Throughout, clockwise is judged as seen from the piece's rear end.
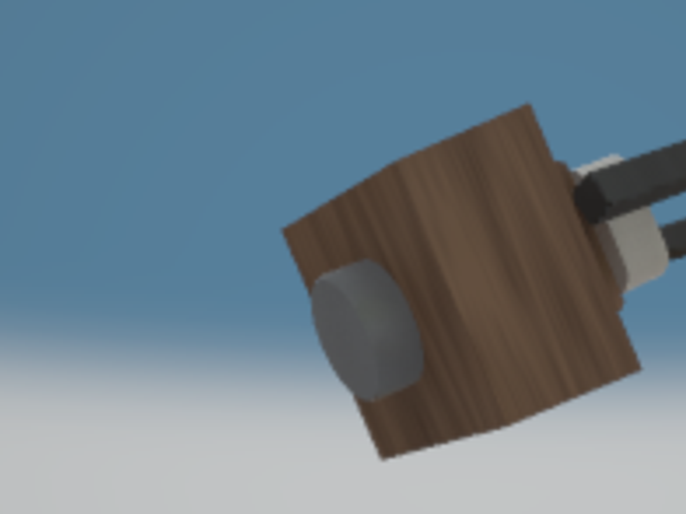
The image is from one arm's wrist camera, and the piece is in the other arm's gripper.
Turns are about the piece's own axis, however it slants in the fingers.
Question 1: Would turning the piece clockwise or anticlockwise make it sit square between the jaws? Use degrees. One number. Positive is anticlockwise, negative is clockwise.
-17
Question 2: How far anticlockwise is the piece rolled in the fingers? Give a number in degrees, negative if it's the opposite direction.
+17
